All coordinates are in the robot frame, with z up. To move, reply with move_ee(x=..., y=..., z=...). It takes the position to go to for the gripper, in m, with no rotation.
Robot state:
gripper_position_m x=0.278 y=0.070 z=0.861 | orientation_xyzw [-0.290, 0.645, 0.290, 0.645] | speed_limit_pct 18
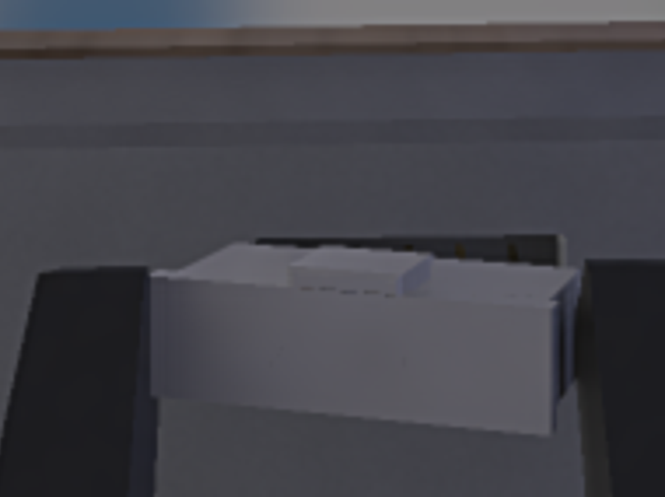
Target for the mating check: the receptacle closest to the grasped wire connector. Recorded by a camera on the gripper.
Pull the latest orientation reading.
[-0.290, 0.645, 0.290, 0.645]
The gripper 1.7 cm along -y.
move_ee(x=0.278, y=0.053, z=0.861)
